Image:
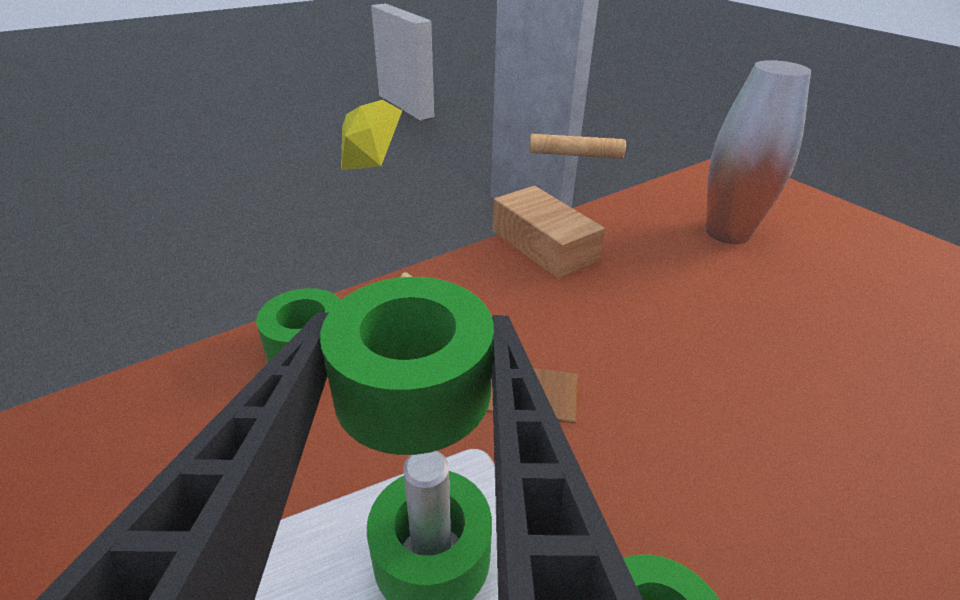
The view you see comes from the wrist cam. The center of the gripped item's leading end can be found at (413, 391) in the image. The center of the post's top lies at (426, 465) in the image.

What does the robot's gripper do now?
It's lined up and straight, so slide it straight on.
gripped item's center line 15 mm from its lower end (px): (409, 347)
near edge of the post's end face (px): (427, 481)
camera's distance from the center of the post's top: 16.5 cm
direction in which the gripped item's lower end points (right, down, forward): [-0.02, 0.79, 0.61]
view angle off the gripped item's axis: 43°
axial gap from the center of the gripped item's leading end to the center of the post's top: 28.6 mm
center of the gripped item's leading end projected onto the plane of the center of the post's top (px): (418, 462)
